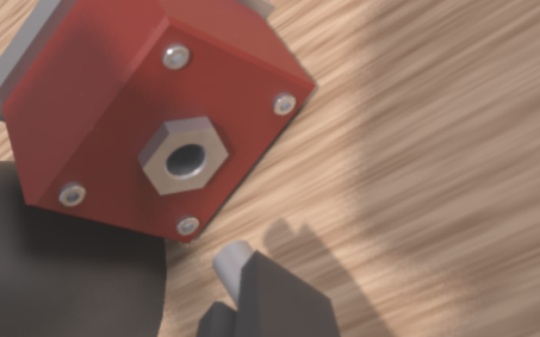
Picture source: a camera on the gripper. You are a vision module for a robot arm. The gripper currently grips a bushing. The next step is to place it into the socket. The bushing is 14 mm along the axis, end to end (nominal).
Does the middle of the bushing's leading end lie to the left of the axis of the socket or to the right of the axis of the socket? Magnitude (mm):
left, 0.5 mm

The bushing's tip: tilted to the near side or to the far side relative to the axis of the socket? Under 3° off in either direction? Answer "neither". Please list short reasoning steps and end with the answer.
Tip at (231, 255)
10 mm back along its center line: (263, 306)
If it were straight, that would be at (256, 306)
The difference has a component of 3.2 px to the far side
At about 3.77 px/mm, that's 3.2 / 3.77 = 0.8 mm
Its rear end leans asin(0.8 / 10) = 5° that way, so its tip points to the near side
Answer: near side

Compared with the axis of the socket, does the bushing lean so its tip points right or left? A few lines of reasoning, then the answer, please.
Tip at (231, 255)
10 mm back along its center line: (263, 306)
If it were straight, that would be at (256, 306)
The difference has a component of 5.8 px right
At about 6.91 px/mm, that's 5.8 / 6.91 = 0.8 mm
Its rear end leans asin(0.8 / 10) = 5° that way, so its tip points left
Answer: left

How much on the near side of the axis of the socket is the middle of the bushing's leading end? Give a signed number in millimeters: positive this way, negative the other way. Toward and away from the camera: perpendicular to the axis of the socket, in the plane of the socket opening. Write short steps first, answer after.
Tip at (231, 255), socket at (186, 161)
Gap along the axis ≈ 23.4 mm
Pushed straight in, it lands at (181, 158)
Its miss has a component of 5.5 px to the near side
Scale that way ≈ 3.82 px/mm
Offset = 5.5 / 3.82 = 1.4 mm
Answer: 1.4

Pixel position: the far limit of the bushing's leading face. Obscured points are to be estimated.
(235, 265)

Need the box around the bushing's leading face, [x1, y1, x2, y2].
[211, 239, 249, 271]

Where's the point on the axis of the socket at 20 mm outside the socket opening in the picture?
(228, 243)

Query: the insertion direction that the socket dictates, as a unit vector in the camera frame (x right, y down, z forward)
[-0.41, -0.50, 0.76]

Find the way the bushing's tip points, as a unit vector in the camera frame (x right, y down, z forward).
[-0.50, -0.53, 0.68]

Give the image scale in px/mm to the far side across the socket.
3.8
